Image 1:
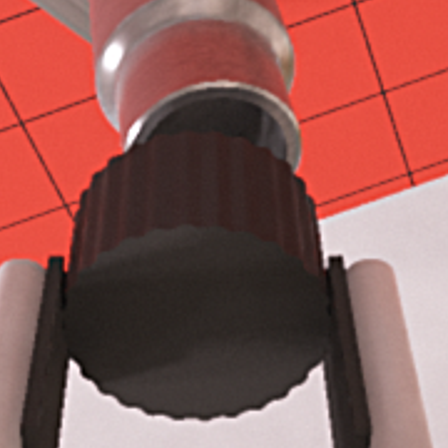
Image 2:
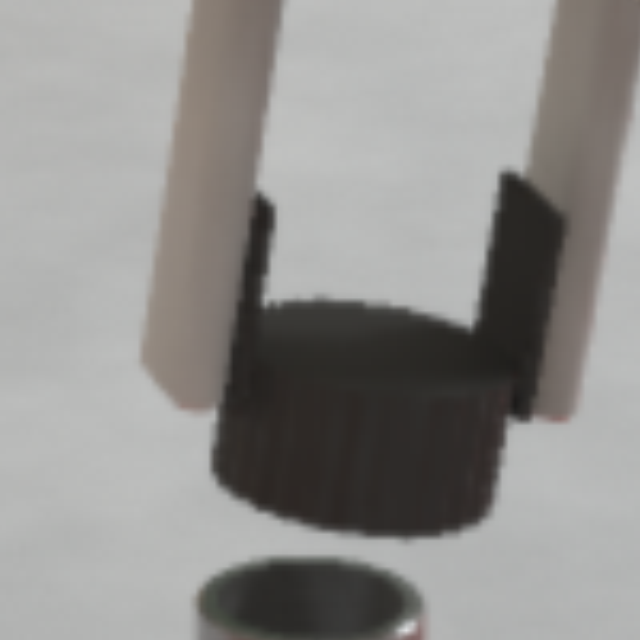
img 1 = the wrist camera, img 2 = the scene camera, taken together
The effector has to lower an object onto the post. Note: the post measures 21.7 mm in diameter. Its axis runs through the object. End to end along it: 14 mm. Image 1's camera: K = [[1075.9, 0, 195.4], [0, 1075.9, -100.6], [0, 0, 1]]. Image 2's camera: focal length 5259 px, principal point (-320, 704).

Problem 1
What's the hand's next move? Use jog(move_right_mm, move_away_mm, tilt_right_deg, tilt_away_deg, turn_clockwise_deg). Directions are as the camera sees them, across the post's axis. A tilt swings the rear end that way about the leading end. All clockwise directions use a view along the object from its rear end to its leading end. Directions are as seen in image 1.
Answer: jog(3.5, 0.6, 7, 1, 0)
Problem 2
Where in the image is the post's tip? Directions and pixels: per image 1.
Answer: (214, 158)
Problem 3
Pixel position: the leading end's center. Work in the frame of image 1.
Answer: (196, 228)
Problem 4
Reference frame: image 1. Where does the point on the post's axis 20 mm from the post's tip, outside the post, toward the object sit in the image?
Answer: (241, 285)
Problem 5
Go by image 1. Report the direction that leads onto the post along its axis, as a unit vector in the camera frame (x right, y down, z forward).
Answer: [-0.13, -0.44, 0.89]
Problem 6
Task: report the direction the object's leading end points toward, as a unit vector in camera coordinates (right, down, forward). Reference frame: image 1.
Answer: [0.00, -0.44, 0.90]
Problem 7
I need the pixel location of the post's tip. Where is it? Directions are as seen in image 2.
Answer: (310, 599)
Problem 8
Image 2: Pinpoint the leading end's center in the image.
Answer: (351, 485)
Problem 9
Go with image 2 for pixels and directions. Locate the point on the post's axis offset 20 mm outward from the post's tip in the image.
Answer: (317, 402)
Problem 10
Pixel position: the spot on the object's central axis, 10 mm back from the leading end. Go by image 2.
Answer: (367, 385)
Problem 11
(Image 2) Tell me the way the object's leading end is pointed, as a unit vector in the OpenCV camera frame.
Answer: [-0.10, 0.91, 0.40]
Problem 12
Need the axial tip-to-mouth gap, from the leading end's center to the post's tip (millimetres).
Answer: 11 mm
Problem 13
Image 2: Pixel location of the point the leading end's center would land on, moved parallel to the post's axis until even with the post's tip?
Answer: (347, 595)
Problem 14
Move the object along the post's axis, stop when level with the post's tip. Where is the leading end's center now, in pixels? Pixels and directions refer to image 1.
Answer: (184, 160)
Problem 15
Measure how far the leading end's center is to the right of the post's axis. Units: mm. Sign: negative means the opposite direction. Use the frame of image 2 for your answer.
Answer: 3
